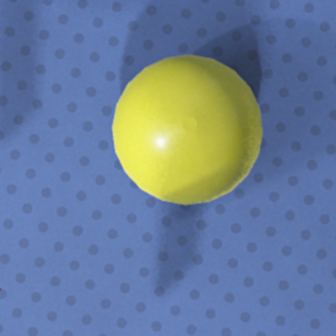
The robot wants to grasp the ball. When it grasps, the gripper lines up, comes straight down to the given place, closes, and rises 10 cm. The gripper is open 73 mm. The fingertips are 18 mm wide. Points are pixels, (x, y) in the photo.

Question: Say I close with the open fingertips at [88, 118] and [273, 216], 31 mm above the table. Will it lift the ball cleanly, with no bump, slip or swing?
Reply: Yes
